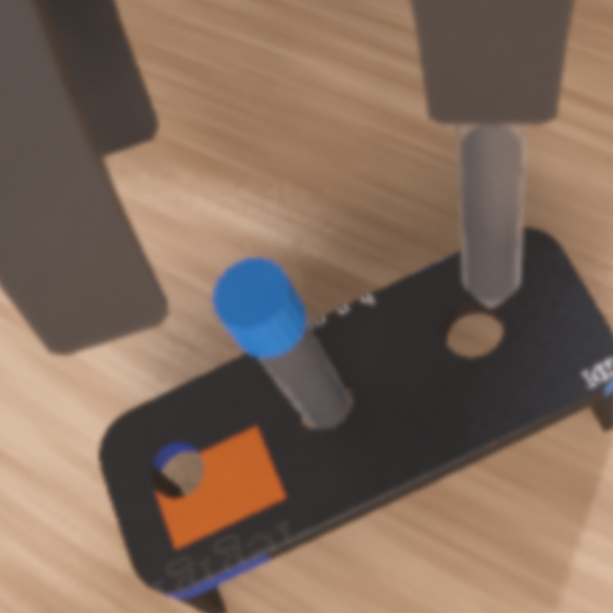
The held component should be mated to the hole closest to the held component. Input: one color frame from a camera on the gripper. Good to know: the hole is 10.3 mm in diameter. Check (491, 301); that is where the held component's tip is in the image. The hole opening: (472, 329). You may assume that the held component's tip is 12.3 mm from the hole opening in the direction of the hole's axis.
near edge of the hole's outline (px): (479, 355)
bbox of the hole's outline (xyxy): [443, 302, 502, 356]
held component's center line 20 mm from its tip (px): (491, 234)
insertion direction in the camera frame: [0.11, 0.44, 0.89]
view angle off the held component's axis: 29°
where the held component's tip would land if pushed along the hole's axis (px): (499, 333)
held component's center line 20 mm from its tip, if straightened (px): (476, 239)
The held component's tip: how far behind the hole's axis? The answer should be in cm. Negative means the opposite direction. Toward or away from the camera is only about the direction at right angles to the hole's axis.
-0.20
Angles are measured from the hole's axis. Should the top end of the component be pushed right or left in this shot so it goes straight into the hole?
Left.
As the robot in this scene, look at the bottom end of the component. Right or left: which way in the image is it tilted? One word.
left
